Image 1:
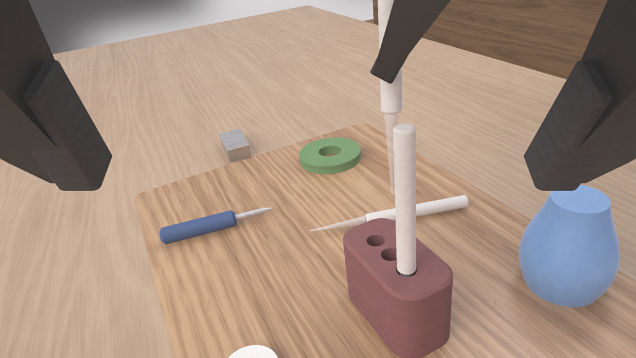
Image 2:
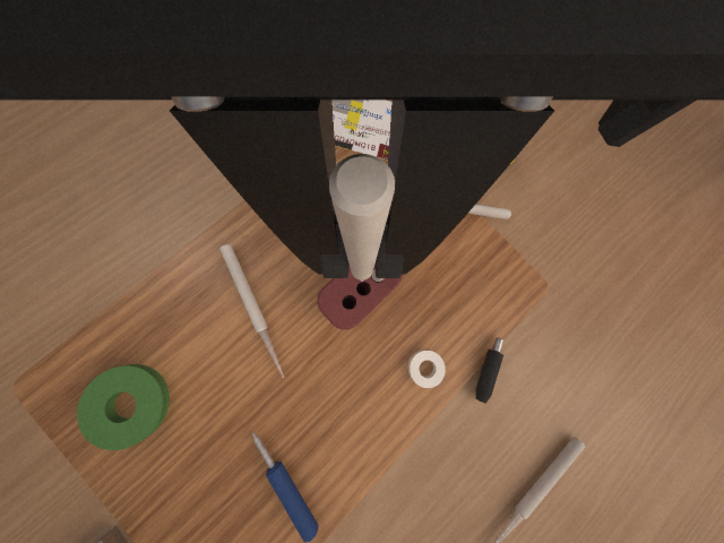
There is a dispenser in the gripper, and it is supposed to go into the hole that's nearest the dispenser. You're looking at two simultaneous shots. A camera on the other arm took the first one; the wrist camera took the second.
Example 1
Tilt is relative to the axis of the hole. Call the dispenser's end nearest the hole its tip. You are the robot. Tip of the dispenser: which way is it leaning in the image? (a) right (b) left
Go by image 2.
a

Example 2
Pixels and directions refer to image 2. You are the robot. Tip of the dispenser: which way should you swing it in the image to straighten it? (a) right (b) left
b

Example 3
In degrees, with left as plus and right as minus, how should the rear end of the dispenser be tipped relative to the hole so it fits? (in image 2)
-5°

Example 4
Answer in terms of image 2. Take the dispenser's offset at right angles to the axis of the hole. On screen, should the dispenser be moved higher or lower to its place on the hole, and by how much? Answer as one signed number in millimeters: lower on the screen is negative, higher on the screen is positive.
-1 mm

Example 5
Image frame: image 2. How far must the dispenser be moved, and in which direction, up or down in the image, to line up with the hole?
1 mm down

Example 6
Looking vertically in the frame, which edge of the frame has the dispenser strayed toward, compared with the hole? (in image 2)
The top edge

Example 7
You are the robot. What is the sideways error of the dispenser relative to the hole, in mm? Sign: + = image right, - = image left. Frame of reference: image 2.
-4 mm
